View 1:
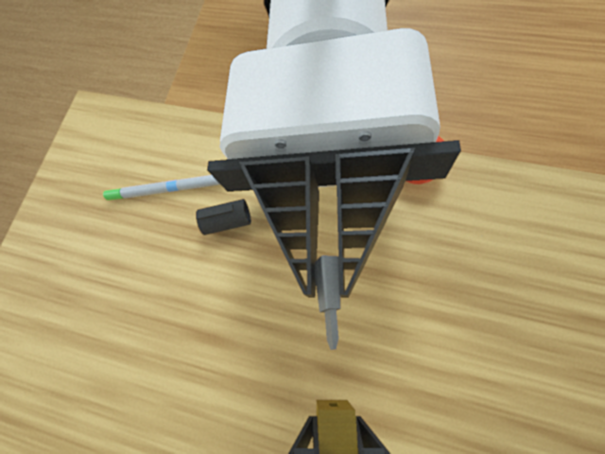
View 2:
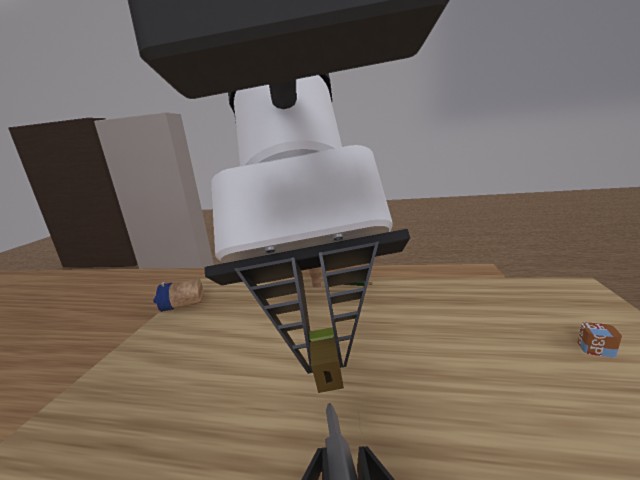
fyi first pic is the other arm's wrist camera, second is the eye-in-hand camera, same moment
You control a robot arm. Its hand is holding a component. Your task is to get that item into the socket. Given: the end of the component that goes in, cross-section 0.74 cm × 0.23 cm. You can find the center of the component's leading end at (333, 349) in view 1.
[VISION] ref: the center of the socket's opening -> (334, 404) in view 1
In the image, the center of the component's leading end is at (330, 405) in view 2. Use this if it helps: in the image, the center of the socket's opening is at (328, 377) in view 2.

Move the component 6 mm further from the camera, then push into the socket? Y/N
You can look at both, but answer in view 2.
No. Tilt the component's rear end 3° to the left and 4° nearer to the camera, pivoting on its tip. Turn it 15° clockwise, as seen from its rear end. Then make that move, and push it straight in.
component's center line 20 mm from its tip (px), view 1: (328, 294)
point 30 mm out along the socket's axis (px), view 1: (331, 317)
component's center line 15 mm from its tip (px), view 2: (337, 445)
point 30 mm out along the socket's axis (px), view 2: (335, 444)
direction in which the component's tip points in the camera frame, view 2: [-0.13, -0.47, 0.87]
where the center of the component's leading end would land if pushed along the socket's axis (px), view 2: (326, 368)
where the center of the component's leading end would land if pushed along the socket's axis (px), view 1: (335, 407)
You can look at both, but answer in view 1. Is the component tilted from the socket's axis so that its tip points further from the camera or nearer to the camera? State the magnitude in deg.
3° nearer
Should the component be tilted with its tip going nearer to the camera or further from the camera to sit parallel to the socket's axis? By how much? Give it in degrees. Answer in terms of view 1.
3° further
